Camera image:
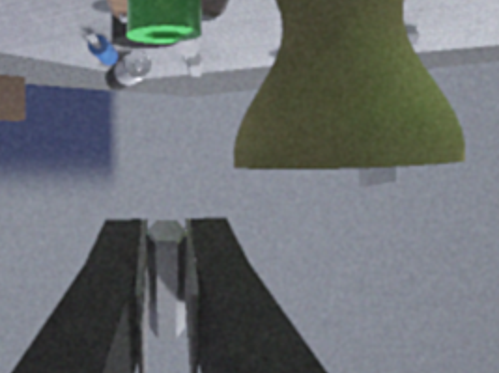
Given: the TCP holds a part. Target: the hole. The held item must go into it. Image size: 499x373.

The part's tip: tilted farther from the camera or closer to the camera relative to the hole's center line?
closer
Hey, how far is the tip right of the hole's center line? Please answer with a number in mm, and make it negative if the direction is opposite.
-0.1
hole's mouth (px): (164, 35)
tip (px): (166, 230)
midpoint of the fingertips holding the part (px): (166, 258)
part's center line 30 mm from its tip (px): (167, 317)
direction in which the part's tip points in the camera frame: [-0.01, -0.89, -0.46]
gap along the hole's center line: 44.1 mm
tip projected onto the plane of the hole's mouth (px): (164, 32)
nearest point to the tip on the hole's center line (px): (167, 228)
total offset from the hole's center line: 2.8 mm
